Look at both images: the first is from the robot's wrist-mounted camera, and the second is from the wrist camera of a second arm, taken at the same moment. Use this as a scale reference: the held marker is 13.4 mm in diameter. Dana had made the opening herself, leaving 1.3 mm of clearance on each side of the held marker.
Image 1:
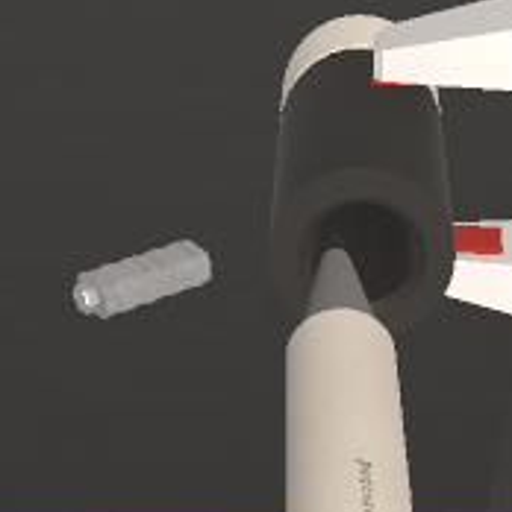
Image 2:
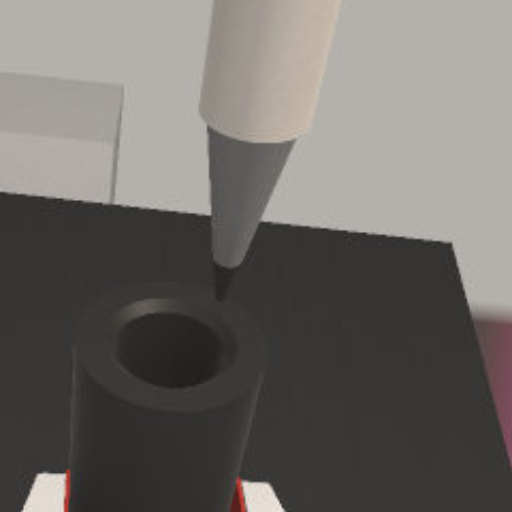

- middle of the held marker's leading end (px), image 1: [334, 234]
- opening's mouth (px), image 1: [361, 259]
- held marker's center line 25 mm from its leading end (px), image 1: [339, 336]
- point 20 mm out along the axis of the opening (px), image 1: [362, 335]
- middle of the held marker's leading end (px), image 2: [220, 298]
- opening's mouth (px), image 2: [170, 340]
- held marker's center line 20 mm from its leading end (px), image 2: [242, 180]
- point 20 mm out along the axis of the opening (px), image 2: [187, 225]
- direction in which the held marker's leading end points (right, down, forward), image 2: [-0.04, 0.73, 0.69]
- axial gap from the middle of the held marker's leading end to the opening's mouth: 5.2 mm
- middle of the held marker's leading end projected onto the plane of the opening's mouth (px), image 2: [215, 325]
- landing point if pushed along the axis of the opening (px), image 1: [334, 216]

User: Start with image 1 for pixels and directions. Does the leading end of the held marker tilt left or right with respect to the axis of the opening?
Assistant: left

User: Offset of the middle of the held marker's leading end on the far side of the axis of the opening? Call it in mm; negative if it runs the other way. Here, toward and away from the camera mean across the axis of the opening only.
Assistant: -6.7

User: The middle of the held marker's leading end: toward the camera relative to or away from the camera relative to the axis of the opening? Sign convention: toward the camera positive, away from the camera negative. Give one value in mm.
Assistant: 6.7
